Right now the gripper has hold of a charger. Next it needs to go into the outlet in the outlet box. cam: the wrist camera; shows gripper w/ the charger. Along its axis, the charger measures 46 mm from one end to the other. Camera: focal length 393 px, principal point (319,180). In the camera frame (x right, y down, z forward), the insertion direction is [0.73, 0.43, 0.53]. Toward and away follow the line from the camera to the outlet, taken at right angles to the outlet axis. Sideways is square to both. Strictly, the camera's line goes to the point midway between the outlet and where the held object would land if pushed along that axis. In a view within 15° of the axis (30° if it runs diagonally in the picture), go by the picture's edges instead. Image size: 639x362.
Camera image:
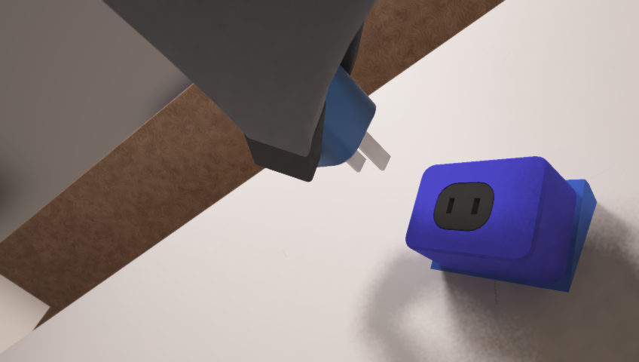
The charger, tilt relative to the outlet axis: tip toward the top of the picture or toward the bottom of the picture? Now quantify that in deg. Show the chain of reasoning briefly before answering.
Tip at (374,165)
20 mm back along its center line: (339,131)
If it were straight, that would be at (335,139)
The difference has a component of 8.8 px toward the top of the picture
At about 2.91 px/mm, that's 8.8 / 2.91 = 3.0 mm
Its tail end leans asin(3.0 / 20) = 9° that way, so its tip points toward the bottom of the picture
=> Down, 9 deg
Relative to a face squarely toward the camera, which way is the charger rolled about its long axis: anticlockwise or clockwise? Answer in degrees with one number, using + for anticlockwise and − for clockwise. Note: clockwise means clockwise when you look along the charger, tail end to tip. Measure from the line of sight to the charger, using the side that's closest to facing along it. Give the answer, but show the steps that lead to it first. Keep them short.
Across its tip, its midline runs from (370,172) to (377,158)
Square to the camera, that would run from (368,171) to (380,159)
So it's rolled about 33° anticlockwise
=> 33
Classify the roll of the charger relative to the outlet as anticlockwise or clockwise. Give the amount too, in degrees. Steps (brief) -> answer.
Across its tip, its midline runs from (370,172) to (377,158)
Matched to the outlet, that would run from (370,172) to (377,158)
So it's rolled about 0°
=> 0 deg
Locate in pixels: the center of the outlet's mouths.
(462,205)
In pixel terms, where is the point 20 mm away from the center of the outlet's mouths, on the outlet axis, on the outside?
(436,187)
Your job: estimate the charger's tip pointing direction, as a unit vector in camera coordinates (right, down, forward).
[0.66, 0.57, 0.48]
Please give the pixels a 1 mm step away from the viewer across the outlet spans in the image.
1.8
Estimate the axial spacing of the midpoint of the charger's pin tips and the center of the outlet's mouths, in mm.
54.5 mm
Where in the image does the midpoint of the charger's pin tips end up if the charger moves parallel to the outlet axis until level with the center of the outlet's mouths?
(455,220)
